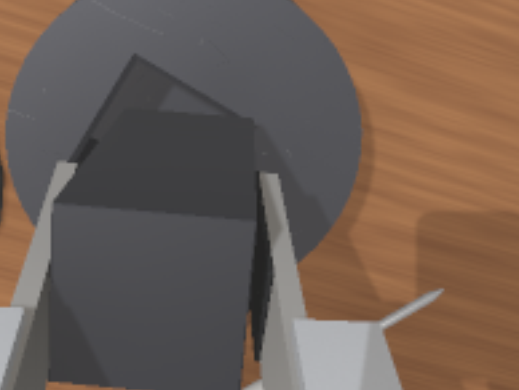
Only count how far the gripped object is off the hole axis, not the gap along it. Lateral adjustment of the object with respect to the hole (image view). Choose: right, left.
Left
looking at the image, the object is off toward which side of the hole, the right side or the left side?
the right side
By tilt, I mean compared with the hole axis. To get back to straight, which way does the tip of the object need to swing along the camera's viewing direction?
Toward the camera
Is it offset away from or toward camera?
Away
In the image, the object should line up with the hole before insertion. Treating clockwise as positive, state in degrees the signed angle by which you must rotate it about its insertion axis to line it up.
+28°
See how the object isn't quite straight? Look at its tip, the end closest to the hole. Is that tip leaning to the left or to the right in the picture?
Right
